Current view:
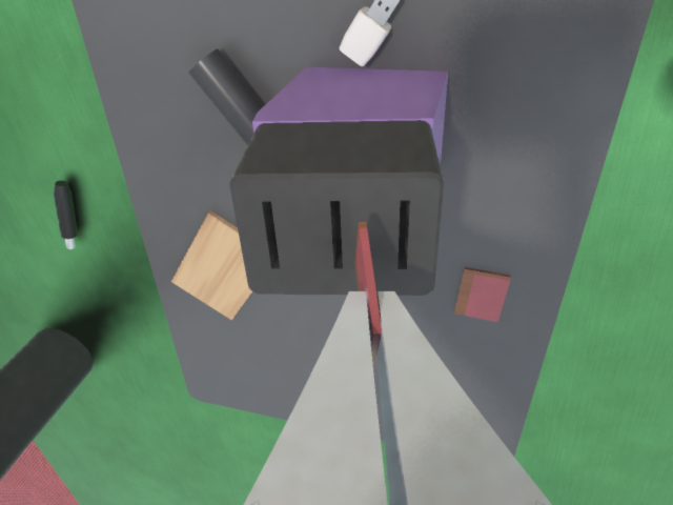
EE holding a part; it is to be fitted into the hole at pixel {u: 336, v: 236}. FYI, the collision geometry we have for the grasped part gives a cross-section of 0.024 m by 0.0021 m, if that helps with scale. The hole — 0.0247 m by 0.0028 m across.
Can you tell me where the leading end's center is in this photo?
(360, 243)
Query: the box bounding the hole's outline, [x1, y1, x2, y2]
[330, 200, 342, 268]
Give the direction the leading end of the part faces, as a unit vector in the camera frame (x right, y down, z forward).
[-0.09, -0.87, 0.48]
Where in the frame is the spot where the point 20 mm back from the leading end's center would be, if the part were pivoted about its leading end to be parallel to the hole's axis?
(358, 287)
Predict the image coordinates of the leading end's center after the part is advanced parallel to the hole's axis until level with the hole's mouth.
(360, 230)
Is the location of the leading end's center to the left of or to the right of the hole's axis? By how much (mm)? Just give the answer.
7 mm right
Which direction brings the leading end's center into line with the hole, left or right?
Left
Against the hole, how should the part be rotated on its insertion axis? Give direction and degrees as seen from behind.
Anticlockwise 2°
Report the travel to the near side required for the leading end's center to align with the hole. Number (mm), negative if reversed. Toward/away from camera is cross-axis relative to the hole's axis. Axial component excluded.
-3
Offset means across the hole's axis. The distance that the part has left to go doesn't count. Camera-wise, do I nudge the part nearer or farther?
farther
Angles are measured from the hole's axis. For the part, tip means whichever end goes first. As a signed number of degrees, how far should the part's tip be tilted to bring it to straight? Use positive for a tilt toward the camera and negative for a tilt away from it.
-26°
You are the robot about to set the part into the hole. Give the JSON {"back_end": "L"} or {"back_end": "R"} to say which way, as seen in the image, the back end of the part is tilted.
{"back_end": "R"}
